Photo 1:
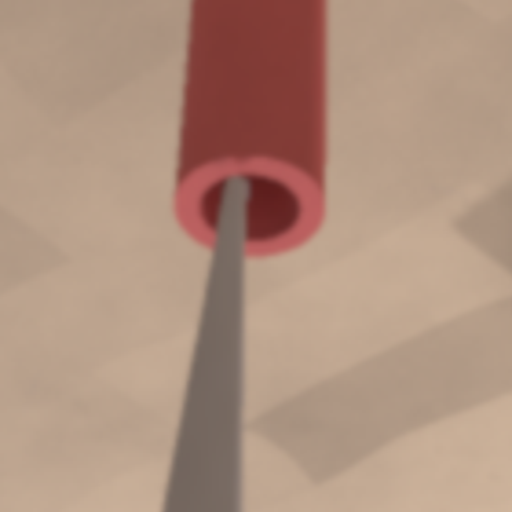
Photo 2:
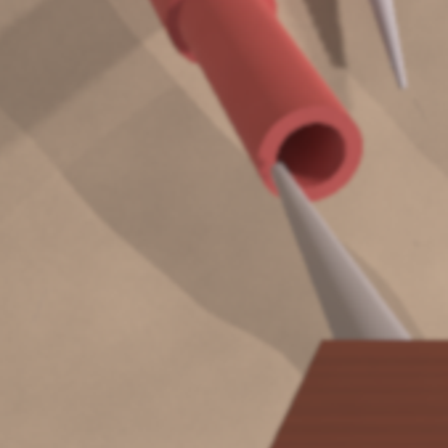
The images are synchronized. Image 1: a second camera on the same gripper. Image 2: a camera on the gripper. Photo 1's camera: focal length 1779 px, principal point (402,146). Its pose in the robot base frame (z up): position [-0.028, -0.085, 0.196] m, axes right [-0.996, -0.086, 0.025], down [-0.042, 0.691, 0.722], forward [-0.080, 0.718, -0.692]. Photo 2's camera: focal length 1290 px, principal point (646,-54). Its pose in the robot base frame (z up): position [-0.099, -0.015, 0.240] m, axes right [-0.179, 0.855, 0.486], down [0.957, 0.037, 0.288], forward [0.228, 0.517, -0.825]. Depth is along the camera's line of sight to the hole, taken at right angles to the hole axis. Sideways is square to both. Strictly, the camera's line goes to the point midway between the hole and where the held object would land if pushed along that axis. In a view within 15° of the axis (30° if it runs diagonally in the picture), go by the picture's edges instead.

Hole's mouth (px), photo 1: (249,208)
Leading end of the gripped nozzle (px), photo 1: (236,182)
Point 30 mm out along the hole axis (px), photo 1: (236,493)
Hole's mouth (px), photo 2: (311,155)
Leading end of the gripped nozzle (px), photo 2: (276,169)
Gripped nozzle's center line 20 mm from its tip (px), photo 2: (320,250)
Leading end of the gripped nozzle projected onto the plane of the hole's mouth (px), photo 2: (274,165)
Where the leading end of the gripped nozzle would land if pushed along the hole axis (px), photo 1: (236,173)

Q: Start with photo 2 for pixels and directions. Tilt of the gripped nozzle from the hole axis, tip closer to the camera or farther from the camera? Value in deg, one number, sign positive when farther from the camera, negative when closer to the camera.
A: -2

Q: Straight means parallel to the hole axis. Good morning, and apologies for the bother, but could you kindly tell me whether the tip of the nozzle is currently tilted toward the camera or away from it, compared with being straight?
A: Toward

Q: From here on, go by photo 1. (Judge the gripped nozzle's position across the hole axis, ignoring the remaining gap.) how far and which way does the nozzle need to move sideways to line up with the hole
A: 1 mm right

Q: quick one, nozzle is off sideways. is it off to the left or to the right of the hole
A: to the left

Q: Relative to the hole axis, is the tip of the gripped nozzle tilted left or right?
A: Right

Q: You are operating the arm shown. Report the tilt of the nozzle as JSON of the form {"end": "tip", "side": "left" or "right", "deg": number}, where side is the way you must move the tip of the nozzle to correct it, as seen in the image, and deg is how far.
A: {"end": "tip", "side": "left", "deg": 2}
